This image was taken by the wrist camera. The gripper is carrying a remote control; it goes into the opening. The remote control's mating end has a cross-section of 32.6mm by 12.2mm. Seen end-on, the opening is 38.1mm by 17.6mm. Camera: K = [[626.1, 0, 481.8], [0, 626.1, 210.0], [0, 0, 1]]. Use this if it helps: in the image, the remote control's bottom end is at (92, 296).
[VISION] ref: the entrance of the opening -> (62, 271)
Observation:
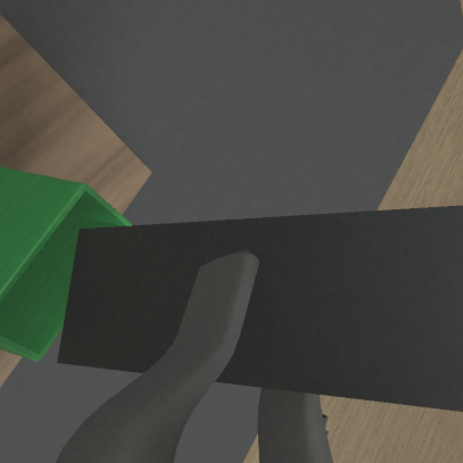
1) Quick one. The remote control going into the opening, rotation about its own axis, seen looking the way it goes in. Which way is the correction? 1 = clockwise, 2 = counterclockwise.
1

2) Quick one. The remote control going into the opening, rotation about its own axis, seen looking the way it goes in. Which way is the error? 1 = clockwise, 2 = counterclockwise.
2

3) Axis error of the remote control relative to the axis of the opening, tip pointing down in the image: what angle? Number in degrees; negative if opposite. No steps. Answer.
8

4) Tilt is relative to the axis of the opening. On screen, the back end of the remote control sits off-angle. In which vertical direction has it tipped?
Up

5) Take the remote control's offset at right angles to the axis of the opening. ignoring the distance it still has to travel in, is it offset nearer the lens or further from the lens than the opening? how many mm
further from the lens, 5.1 mm

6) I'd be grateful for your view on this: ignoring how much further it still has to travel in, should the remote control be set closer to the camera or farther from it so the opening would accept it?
closer

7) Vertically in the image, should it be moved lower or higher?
Higher

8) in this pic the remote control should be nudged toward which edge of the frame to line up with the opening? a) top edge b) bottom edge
a

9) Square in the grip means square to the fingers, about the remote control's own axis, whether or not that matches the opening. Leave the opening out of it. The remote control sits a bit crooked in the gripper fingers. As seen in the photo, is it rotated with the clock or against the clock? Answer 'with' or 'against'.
against

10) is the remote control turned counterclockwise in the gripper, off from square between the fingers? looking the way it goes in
yes

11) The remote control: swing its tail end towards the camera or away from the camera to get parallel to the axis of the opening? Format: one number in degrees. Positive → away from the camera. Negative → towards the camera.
16

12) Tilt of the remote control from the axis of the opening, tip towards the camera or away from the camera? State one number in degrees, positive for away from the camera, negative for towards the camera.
16

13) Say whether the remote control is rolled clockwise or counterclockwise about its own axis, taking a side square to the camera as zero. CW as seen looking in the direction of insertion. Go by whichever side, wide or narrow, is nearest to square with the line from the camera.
Clockwise
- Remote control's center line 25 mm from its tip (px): (155, 297)
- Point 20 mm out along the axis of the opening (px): (125, 287)
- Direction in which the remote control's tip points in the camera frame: [-0.88, 0.05, 0.48]
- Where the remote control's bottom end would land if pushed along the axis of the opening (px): (72, 290)
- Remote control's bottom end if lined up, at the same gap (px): (83, 276)
